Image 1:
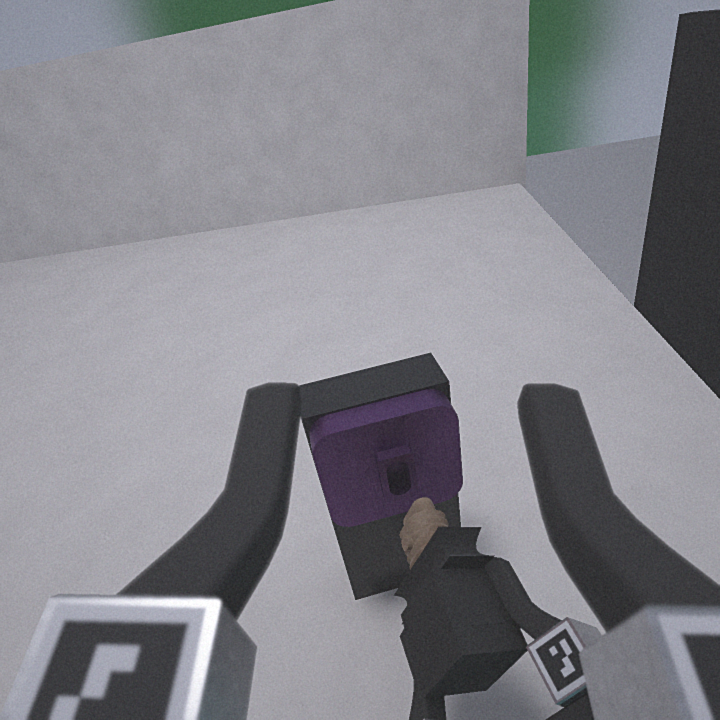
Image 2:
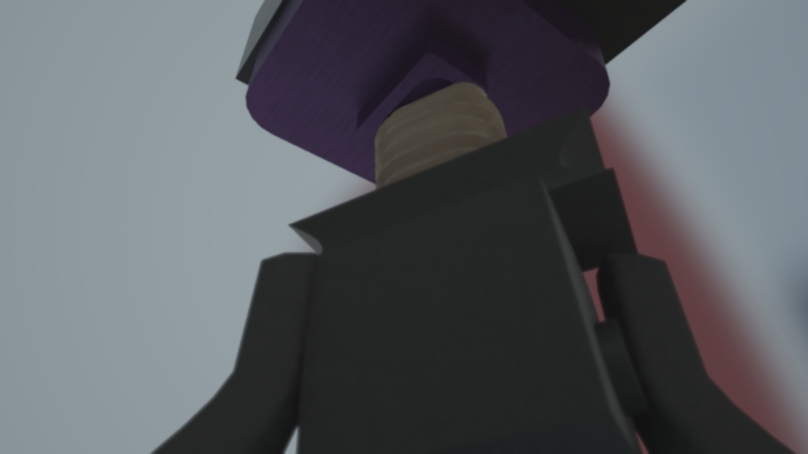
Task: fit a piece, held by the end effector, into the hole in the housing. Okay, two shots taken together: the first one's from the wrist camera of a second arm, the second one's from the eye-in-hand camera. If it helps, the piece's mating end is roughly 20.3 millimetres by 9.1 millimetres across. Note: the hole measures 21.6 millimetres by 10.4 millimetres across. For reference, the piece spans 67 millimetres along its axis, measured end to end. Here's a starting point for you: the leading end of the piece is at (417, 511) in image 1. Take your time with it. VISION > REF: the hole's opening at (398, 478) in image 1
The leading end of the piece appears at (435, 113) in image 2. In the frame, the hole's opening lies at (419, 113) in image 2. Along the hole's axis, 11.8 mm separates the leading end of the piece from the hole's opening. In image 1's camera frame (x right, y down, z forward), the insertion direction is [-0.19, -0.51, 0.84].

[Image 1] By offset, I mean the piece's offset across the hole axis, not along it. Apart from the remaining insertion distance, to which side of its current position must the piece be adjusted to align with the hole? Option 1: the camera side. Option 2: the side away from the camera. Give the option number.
1
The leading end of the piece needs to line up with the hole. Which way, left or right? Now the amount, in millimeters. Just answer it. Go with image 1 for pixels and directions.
2.5 mm left
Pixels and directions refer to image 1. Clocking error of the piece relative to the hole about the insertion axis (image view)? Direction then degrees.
CW 27 deg
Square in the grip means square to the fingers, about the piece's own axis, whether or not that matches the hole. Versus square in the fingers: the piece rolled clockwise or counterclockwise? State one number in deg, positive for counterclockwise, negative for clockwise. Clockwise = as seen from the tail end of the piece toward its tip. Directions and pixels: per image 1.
+25
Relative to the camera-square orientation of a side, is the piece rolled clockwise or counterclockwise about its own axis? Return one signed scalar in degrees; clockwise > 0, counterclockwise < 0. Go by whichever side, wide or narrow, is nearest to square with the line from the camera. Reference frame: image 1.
+34
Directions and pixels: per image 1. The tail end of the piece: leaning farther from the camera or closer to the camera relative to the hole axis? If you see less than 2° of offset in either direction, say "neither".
farther
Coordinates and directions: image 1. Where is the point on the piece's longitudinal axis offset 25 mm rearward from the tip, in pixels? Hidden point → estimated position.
(435, 562)
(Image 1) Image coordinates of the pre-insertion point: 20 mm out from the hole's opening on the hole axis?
(411, 512)
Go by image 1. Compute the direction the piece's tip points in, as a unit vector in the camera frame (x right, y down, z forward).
[-0.21, -0.60, 0.78]
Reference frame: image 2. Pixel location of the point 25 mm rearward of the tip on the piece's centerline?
(448, 208)
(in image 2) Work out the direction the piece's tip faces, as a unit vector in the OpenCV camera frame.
[-0.04, -0.75, 0.66]
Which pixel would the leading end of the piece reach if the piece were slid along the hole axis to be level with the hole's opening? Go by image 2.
(435, 73)
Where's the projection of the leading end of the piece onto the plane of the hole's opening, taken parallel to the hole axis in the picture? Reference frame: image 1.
(409, 491)
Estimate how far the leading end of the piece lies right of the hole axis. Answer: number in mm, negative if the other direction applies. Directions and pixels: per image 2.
+3.3
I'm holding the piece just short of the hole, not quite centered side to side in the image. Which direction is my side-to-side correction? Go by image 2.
Leftward.
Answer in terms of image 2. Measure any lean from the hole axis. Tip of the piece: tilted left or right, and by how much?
Left by 4°
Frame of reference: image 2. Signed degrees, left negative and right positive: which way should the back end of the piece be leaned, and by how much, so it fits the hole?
-4°
